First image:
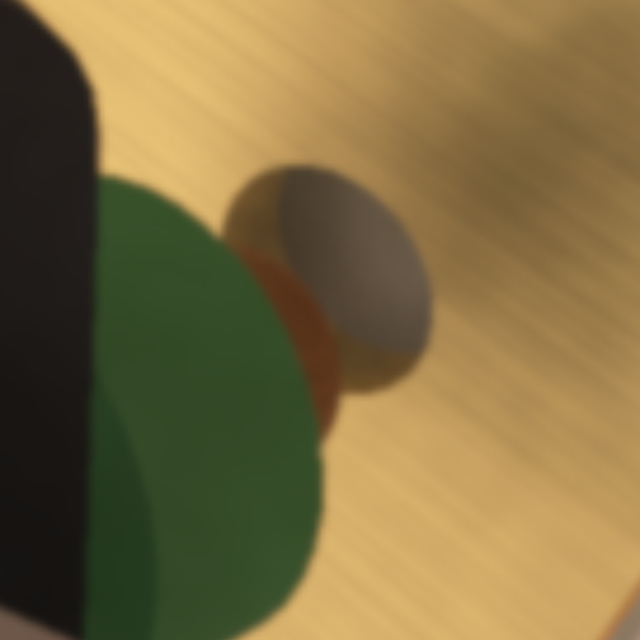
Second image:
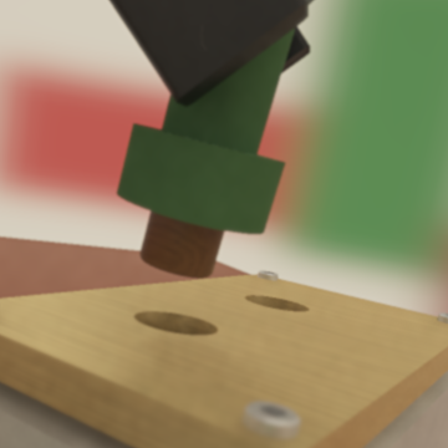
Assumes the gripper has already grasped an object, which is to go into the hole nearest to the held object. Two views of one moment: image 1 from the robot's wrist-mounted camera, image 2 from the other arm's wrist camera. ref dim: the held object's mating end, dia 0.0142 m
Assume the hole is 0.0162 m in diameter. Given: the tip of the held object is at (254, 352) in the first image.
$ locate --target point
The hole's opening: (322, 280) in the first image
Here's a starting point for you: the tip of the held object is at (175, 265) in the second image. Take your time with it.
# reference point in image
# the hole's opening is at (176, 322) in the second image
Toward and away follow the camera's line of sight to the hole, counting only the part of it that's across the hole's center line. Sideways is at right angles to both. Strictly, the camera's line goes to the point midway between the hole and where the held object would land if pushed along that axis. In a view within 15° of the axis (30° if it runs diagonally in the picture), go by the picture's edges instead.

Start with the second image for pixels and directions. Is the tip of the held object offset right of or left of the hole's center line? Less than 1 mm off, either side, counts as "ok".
Left

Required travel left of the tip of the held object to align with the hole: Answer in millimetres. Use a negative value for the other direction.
-1.9

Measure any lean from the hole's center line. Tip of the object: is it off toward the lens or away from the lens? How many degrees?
Away from the lens, 5°

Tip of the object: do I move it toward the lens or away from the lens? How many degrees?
Toward the lens, 5°
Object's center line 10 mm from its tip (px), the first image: (140, 403)
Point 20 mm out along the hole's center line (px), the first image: (136, 405)
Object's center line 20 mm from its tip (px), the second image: (204, 160)
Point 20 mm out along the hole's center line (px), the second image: (193, 218)
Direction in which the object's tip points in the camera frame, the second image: [-0.24, 0.94, 0.26]
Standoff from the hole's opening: 10.7 mm
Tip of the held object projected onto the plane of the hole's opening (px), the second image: (166, 320)
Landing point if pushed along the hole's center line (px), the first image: (347, 287)
